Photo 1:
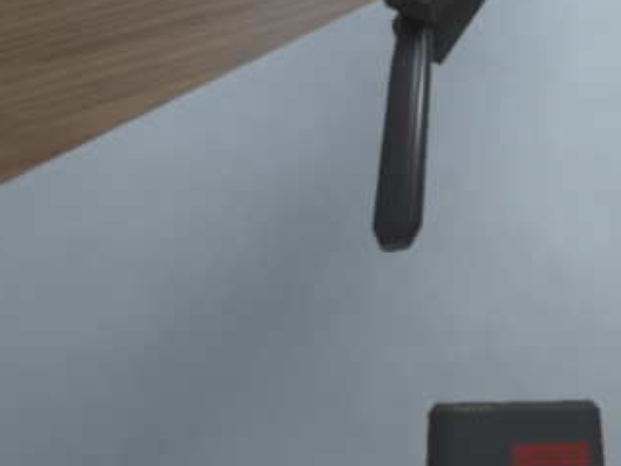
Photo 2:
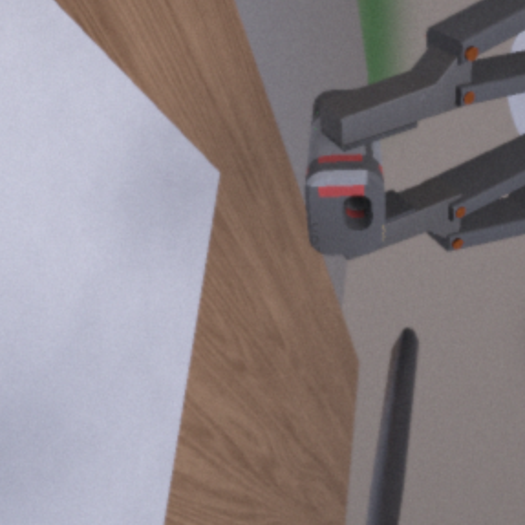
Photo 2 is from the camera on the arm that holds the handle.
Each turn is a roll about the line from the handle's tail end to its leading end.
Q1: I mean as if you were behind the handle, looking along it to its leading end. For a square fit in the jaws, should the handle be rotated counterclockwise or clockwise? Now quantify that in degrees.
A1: Counterclockwise, 22°
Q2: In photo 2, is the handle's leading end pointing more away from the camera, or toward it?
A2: Away
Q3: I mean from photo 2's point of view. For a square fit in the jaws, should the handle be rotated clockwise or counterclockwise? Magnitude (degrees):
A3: Counterclockwise, 22°
